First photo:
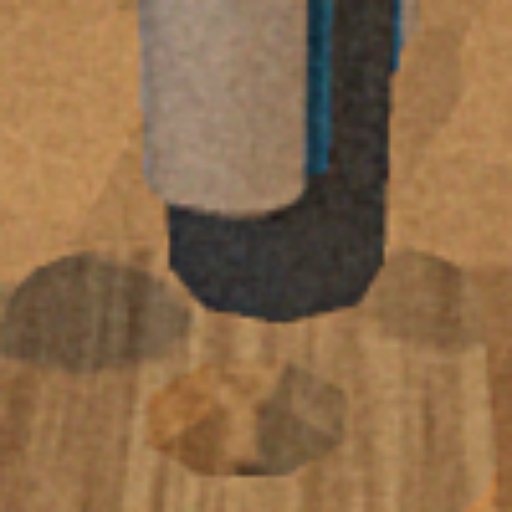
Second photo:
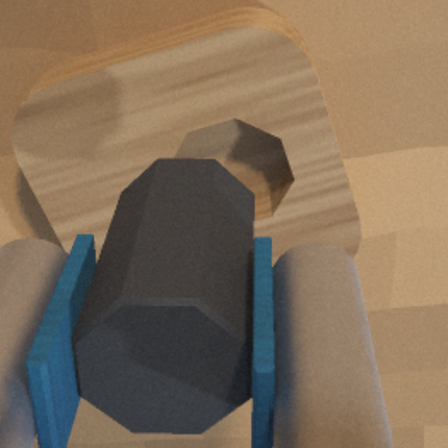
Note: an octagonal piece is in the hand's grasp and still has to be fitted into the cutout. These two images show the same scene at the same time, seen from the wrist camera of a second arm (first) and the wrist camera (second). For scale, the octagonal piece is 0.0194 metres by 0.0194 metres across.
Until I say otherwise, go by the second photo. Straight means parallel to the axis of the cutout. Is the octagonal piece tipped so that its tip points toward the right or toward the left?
Its tip points toward the right.
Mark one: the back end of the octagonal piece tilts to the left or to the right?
left
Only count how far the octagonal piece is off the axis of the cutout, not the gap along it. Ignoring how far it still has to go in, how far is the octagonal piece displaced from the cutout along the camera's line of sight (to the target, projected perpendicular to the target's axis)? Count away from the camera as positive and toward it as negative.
-1.0 mm
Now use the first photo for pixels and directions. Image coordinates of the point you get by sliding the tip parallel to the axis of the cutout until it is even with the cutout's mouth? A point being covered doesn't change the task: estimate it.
(280, 385)
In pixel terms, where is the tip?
(276, 270)
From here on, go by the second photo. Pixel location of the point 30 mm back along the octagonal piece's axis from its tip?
(164, 359)
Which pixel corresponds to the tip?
(188, 214)
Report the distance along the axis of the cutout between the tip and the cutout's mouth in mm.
13.7 mm
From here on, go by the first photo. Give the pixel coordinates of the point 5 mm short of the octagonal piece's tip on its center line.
(277, 225)
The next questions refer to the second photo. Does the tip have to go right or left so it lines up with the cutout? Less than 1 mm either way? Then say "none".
Right
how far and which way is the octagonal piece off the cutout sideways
6.2 mm left
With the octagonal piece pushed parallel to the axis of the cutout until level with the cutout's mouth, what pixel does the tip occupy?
(194, 168)
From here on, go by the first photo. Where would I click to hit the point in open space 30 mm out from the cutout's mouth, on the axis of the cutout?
(235, 148)
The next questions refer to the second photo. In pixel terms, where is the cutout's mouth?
(231, 175)
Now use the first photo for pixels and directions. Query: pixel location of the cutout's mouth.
(246, 416)
